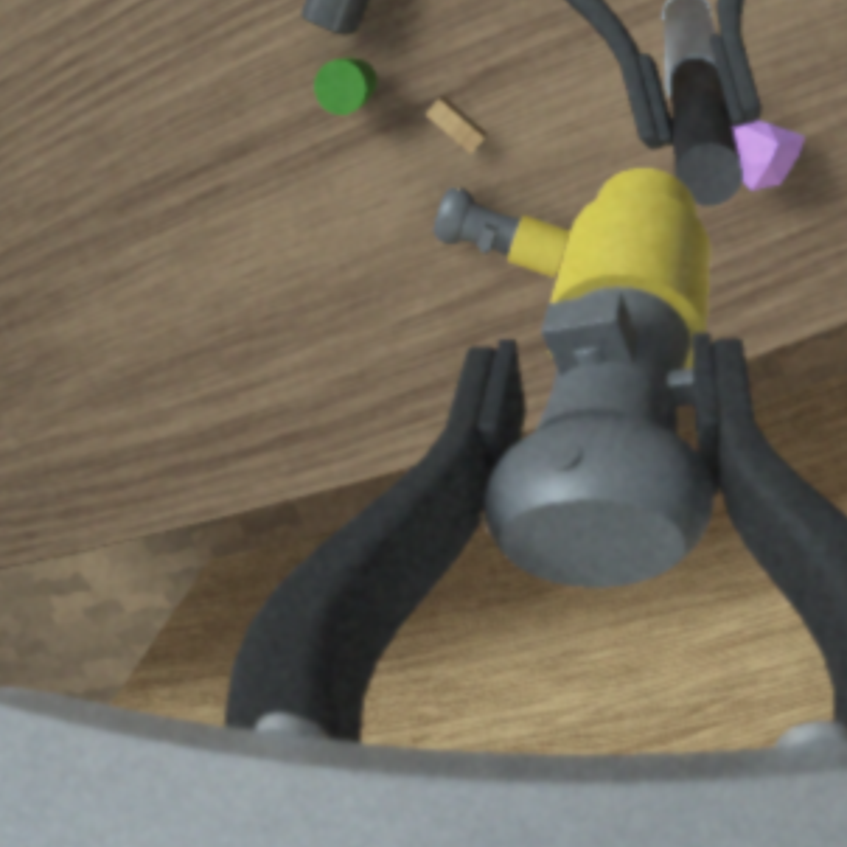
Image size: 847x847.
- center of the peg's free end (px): (709, 175)
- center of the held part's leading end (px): (646, 211)
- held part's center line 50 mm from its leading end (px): (611, 417)
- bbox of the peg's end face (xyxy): [675, 143, 743, 205]
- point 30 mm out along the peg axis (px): (719, 254)
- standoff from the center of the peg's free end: 14 mm
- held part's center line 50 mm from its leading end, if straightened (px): (644, 389)
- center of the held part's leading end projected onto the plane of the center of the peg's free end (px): (646, 178)
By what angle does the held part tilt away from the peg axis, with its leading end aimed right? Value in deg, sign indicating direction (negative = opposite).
5
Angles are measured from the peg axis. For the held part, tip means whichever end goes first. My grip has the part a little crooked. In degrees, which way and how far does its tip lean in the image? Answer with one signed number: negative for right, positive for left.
-5°
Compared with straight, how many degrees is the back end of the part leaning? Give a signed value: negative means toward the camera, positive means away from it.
+5°
